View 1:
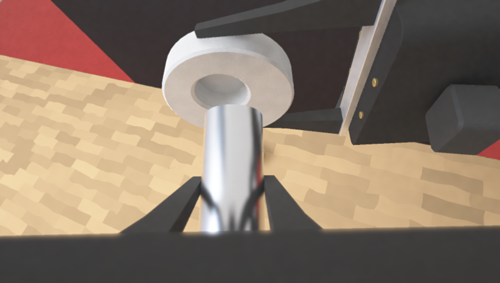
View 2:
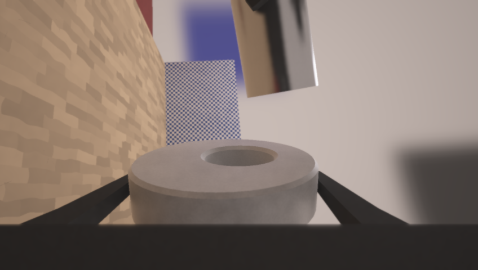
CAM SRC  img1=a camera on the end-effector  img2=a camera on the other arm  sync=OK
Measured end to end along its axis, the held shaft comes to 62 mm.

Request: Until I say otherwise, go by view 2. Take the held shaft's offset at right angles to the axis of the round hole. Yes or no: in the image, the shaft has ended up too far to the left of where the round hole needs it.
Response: No
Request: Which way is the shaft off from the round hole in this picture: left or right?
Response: right
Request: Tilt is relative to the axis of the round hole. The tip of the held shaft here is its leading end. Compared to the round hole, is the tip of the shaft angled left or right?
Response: Right.
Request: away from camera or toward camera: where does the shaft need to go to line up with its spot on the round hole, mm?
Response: away from camera, 12.0 mm
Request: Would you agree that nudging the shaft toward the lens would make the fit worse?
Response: Yes
